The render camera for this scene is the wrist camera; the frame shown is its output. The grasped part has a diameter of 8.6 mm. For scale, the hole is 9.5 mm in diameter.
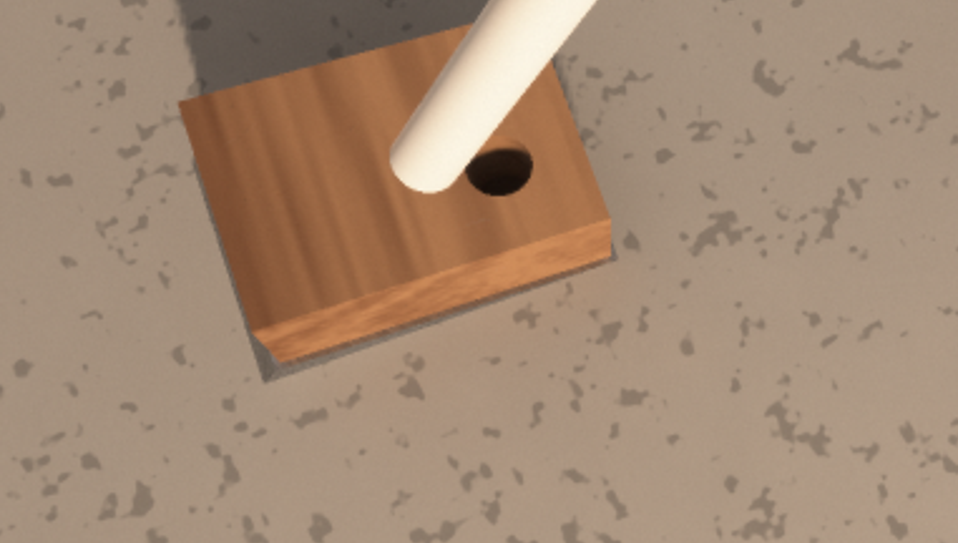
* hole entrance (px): x=498, y=165
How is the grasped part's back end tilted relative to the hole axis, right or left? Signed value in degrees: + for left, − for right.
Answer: -22
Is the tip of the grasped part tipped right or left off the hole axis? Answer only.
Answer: left
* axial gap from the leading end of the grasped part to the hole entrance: 28.0 mm
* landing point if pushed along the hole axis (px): x=447, y=227
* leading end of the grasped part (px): x=424, y=160
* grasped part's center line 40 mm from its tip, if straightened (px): x=379, y=26
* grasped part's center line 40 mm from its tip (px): x=531, y=14
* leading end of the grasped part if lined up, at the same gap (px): x=483, y=92
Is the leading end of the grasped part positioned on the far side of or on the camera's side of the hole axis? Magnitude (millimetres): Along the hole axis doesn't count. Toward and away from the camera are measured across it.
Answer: camera's side, 7.4 mm
